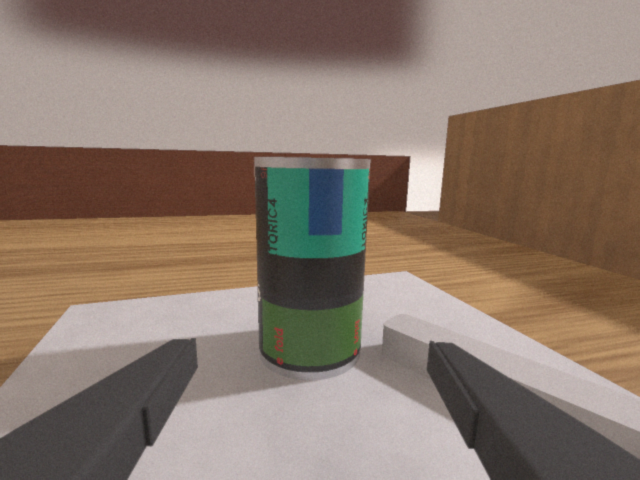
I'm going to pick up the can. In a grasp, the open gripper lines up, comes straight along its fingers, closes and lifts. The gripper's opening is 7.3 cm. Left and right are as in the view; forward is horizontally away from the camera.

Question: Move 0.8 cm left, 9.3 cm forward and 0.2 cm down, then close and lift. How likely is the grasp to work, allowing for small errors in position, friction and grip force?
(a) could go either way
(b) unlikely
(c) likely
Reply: a

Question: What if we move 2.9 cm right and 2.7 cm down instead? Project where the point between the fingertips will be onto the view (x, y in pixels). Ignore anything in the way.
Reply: [397, 426]

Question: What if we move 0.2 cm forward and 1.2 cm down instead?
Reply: [312, 382]

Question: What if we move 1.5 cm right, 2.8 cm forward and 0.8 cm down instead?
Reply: [352, 332]

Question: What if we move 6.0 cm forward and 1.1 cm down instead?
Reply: [315, 306]

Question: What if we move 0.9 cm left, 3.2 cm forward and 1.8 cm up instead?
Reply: [292, 267]

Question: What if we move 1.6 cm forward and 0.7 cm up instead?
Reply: [314, 310]

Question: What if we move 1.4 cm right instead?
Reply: [358, 354]
